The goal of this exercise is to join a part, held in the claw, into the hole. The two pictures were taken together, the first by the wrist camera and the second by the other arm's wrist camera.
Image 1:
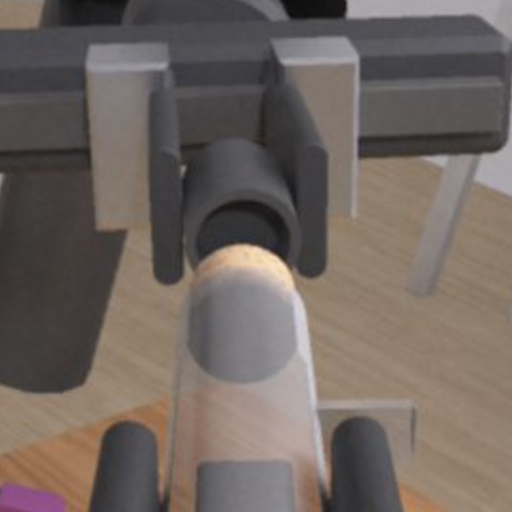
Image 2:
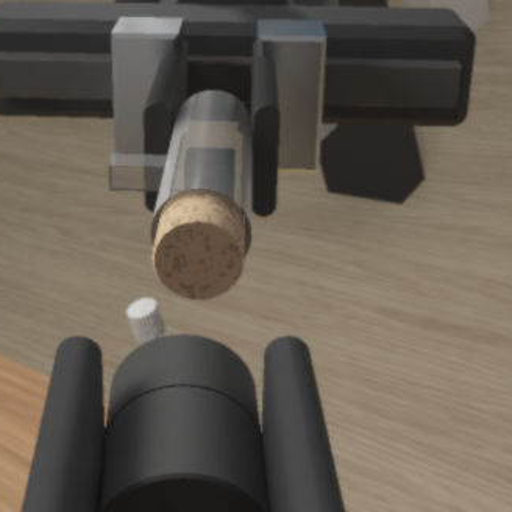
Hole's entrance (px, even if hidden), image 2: [183, 396]
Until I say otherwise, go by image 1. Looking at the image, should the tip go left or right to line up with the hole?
Right
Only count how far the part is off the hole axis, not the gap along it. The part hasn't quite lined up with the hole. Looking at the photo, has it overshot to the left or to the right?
It has overshot to the left.
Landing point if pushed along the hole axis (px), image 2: [201, 364]
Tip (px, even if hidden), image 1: [241, 290]
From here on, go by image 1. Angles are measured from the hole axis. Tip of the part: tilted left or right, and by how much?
Right by 4°
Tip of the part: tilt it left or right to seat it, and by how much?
Left by 4°
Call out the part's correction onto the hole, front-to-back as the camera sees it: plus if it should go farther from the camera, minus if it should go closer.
+5 mm
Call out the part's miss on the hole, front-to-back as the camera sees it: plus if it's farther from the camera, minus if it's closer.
-5 mm
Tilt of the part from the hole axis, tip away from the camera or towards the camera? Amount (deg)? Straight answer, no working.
0°
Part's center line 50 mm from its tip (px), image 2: [211, 141]
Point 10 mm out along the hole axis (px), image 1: [248, 271]
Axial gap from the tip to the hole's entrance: 26 mm
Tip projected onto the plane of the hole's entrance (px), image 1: [228, 215]
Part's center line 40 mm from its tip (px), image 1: [244, 477]
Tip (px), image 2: [197, 261]
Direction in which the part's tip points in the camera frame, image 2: [-0.07, 0.35, -0.93]
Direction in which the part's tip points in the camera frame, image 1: [-0.02, -0.36, 0.93]
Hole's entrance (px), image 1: [243, 243]
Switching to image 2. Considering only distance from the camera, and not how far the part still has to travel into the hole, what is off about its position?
It is too close to the camera
